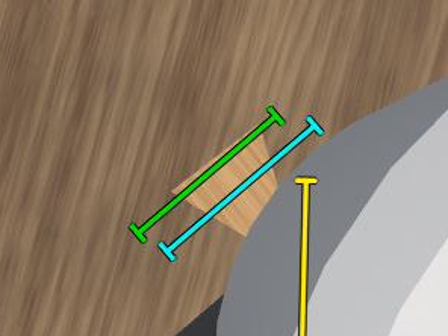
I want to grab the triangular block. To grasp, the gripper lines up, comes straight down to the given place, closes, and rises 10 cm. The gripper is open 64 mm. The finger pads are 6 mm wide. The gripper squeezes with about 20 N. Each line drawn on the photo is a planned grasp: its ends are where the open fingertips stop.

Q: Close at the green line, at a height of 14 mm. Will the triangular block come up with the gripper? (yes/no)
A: yes
